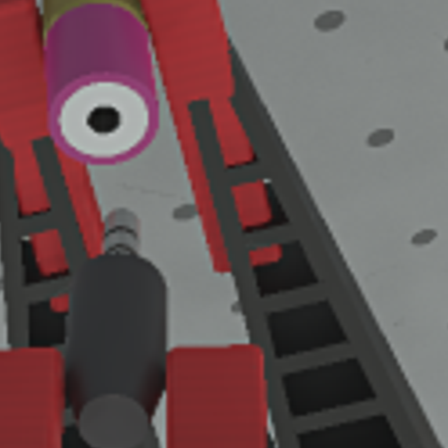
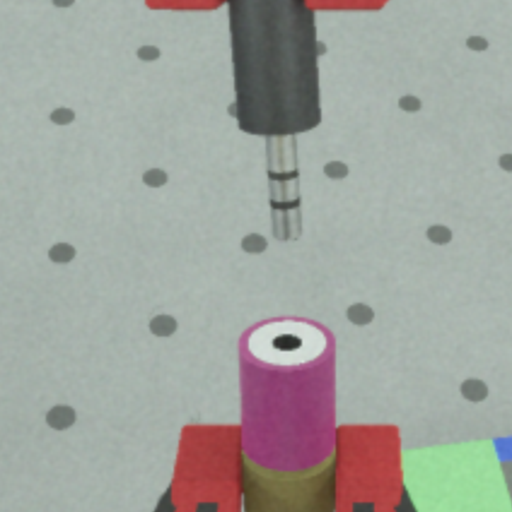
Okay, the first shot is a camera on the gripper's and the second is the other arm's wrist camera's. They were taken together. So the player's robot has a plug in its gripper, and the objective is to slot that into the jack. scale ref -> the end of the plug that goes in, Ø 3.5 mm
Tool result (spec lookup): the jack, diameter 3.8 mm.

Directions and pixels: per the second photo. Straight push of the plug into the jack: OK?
Not yet. Tilt the plug's back end 3° to the right and 7° toward the viewer, pivoting on its tip. Move the plug 2.2 mm away from the viewer. Then slide it straight in.
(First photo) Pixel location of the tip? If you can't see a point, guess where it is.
(121, 220)
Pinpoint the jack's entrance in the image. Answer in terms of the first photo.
(104, 119)
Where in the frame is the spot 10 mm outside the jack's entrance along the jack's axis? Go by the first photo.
(109, 171)
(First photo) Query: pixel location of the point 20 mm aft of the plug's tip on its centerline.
(117, 327)
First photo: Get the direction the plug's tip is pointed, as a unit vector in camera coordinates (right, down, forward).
[-0.04, -0.43, 0.90]
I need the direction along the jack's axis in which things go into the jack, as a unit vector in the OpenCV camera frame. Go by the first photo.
[-0.12, -0.52, 0.84]
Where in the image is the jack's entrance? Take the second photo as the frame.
(287, 342)
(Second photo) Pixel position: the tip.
(287, 238)
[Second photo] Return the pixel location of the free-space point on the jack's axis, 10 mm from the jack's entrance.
(285, 272)
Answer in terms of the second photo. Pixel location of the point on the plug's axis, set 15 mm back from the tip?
(278, 113)
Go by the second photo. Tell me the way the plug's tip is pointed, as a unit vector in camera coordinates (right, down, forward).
[0.05, 0.93, 0.37]
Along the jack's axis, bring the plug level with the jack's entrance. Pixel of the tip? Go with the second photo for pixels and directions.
(289, 352)
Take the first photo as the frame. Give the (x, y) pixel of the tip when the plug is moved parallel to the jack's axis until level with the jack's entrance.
(112, 134)
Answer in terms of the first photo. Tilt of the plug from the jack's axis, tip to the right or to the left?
right
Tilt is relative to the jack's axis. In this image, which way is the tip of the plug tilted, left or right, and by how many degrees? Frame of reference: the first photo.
Right, 4 degrees
